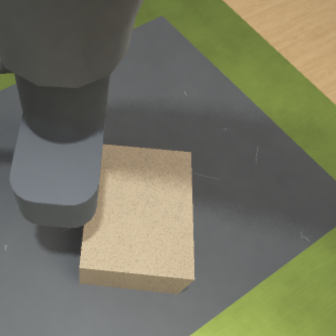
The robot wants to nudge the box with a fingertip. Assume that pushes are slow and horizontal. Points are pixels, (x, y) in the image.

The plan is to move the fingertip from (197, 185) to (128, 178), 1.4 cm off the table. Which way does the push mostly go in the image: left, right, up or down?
left

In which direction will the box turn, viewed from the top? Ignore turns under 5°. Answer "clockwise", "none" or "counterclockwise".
counterclockwise
